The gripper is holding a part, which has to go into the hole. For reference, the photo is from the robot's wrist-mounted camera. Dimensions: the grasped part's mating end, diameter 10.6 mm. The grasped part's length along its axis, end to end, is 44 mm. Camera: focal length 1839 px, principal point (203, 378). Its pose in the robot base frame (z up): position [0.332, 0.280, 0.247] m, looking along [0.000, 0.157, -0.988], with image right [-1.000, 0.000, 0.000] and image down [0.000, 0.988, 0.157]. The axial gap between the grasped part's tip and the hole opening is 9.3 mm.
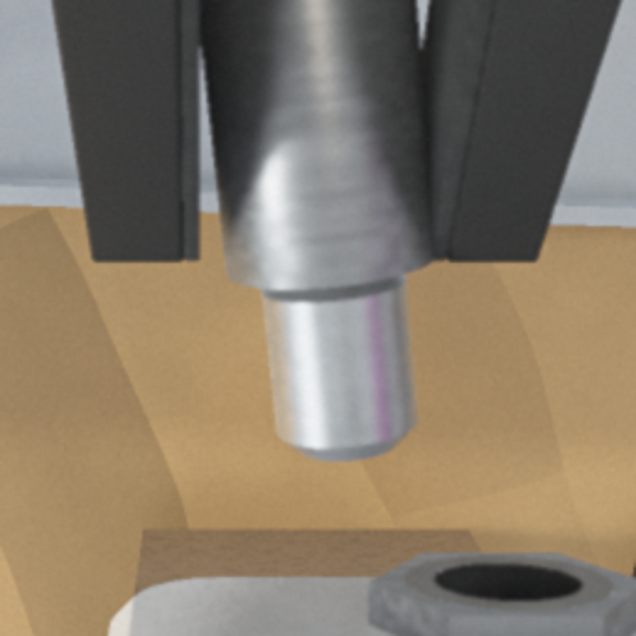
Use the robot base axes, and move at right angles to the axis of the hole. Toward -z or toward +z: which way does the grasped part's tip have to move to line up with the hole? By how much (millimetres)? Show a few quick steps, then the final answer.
Move to the right ≈ 11.9 mm, along [-0.99, 0.00, 0.12]
Move away from the viewer ≈ -3.2 mm, along [-0.12, 0.00, -0.99]
z: 11.9 × 0.12 + -3.2 × -0.99 = 4.6 mm
Answer: +z, 4.6 mm
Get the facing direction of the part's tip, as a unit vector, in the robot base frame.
[-0.11, 0.99, -0.11]
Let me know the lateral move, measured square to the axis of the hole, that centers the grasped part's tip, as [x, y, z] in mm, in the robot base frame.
[-11.4, 0.0, 4.7]
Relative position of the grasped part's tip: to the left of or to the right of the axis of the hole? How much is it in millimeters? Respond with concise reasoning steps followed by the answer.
Tip at (349, 445), hole at (507, 582)
Gap along the axis ≈ 9.3 mm
Pushed straight in, it lands at (347, 565)
Its miss has a component of 160.3 px to the left
Scale that way ≈ 13.5 px/mm
Offset = 160.3 / 13.5 = 11.9 mm
Answer: left, 11.9 mm
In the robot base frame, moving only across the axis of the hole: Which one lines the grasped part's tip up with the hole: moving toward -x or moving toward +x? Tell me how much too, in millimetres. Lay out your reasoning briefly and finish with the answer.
Move to the right ≈ 11.9 mm, along [-0.99, 0.00, 0.12]
Move away from the viewer ≈ -3.2 mm, along [-0.12, 0.00, -0.99]
x: 11.9 × -0.99 + -3.2 × -0.12 = -11.4 mm
Answer: -x, 11.4 mm
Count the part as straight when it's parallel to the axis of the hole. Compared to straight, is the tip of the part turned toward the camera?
No
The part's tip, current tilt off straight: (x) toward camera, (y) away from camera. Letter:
y
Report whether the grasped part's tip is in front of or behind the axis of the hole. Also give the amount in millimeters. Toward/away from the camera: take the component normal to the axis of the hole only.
behind, 3.2 mm
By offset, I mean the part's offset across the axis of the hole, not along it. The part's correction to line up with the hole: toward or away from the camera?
Toward
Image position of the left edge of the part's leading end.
(300, 449)
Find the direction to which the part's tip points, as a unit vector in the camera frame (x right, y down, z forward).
[0.11, 0.96, 0.26]
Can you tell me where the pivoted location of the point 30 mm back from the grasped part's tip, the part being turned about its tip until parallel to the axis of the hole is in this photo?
(354, 39)
